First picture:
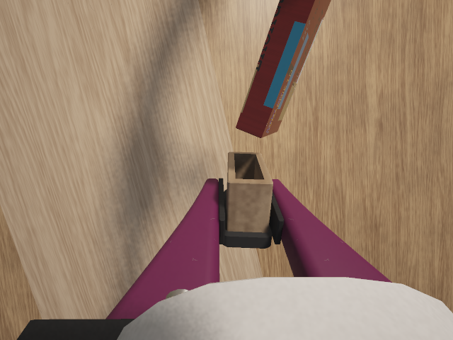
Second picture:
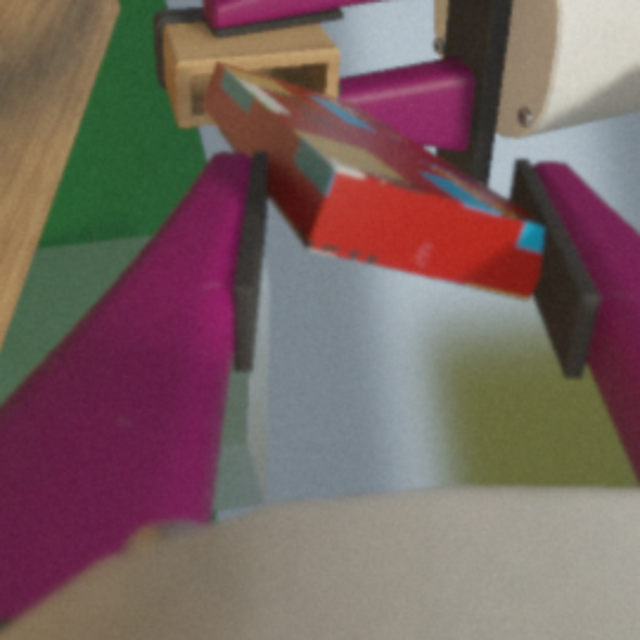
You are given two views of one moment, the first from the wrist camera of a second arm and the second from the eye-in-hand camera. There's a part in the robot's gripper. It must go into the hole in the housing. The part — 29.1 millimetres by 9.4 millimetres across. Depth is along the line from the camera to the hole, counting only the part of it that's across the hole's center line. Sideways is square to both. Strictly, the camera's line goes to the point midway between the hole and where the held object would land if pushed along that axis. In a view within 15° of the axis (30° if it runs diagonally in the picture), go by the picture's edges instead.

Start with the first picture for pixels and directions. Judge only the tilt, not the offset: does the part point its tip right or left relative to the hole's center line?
left
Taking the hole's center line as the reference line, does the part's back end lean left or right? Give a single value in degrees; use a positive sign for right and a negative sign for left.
16
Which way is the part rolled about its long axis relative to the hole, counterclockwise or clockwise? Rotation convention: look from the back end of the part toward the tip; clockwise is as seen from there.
clockwise
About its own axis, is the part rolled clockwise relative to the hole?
yes
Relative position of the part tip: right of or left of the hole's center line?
right
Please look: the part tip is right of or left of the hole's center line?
right
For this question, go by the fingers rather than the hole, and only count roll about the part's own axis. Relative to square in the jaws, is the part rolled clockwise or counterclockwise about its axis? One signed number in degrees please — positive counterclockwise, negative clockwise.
-18
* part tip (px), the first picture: [259, 130]
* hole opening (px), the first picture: [247, 164]
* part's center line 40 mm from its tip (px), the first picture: [303, 14]
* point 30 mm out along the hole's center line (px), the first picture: [252, 86]
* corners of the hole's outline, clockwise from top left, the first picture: [234, 153], [255, 154], [264, 179], [235, 178]
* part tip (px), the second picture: [279, 105]
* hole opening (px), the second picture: [260, 88]
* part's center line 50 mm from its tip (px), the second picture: [365, 178]
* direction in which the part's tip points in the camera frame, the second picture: [-0.29, -0.21, 0.93]
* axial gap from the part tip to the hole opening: 14.2 mm
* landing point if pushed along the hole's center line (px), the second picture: [262, 73]
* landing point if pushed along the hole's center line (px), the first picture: [256, 165]
